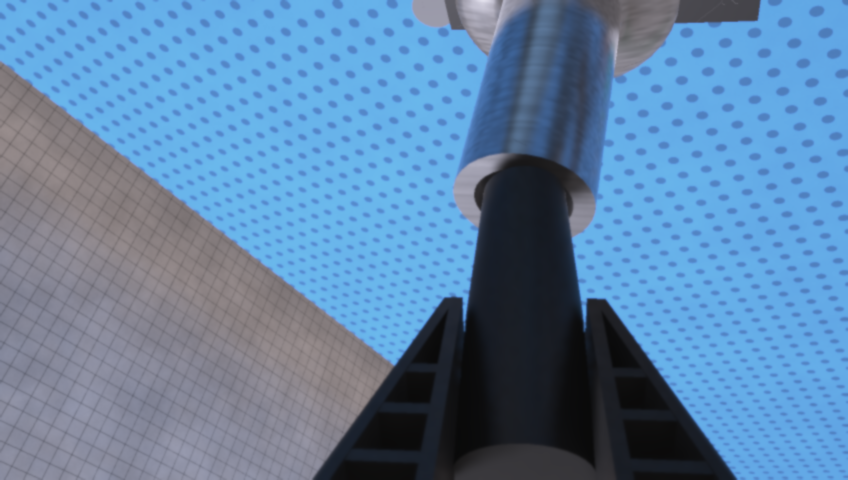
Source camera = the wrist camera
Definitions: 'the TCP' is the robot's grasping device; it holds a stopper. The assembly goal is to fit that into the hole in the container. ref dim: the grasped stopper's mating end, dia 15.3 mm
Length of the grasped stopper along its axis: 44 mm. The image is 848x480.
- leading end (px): (524, 195)
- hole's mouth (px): (523, 202)
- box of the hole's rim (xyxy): [474, 168, 573, 232]
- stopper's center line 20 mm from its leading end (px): (523, 303)
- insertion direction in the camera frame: [0.23, -0.80, 0.56]
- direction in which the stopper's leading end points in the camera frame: [0.08, -0.76, 0.65]
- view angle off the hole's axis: 52°
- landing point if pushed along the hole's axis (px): (526, 183)

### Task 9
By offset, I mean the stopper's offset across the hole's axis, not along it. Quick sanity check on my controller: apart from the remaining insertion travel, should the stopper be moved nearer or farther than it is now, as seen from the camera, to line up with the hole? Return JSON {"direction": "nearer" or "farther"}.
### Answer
{"direction": "farther"}

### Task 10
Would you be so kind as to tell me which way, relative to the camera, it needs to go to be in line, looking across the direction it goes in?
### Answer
Away from the camera

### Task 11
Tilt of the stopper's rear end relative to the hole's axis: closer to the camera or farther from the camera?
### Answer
closer

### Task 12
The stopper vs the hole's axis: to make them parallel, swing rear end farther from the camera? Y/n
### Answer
yes

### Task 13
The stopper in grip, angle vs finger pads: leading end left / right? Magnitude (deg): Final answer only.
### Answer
0°

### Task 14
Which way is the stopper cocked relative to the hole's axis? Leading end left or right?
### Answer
left
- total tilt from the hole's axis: 10°
